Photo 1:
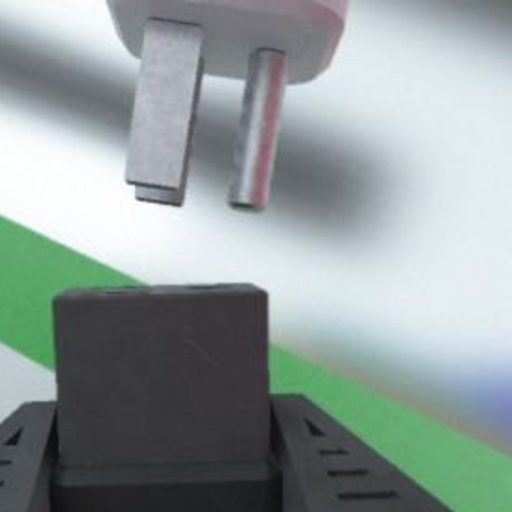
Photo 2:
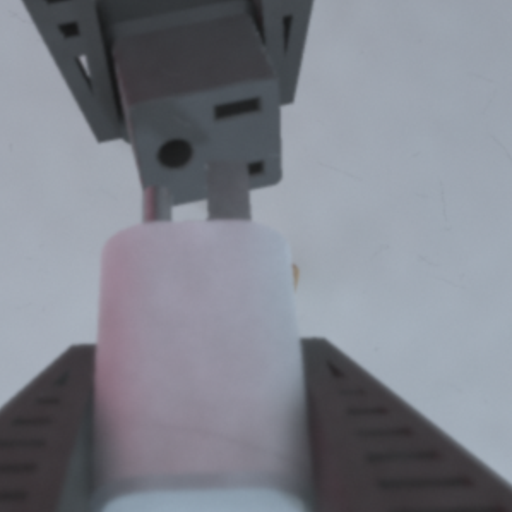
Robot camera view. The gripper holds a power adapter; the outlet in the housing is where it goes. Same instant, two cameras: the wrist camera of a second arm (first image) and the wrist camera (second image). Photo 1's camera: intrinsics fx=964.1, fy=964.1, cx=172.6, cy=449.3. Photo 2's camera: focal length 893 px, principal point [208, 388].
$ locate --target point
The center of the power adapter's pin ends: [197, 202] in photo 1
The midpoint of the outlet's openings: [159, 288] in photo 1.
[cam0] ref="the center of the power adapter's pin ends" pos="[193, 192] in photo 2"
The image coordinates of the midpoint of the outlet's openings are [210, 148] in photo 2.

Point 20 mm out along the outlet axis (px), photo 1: [154, 116]
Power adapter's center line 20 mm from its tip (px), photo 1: [223, 30]
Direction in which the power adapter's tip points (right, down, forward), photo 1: [-0.15, 0.98, 0.12]
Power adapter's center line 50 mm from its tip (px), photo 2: [202, 477]
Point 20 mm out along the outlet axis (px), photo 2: [236, 228]
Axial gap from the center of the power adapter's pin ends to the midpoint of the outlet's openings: 10 mm
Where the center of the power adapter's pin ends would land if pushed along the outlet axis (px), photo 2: [182, 154]
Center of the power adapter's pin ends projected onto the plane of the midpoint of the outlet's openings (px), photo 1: [199, 287]
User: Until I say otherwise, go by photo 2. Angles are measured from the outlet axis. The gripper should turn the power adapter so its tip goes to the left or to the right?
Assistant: So the tip goes to the left.
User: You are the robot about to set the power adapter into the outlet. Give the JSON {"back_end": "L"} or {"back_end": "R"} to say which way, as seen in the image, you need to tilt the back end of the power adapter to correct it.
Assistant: {"back_end": "R"}
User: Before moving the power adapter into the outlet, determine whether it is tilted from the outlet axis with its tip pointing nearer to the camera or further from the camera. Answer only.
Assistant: Nearer
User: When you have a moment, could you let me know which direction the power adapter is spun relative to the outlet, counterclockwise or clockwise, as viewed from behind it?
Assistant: Clockwise
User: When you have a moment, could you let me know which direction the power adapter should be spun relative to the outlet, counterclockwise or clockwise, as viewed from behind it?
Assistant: Counterclockwise
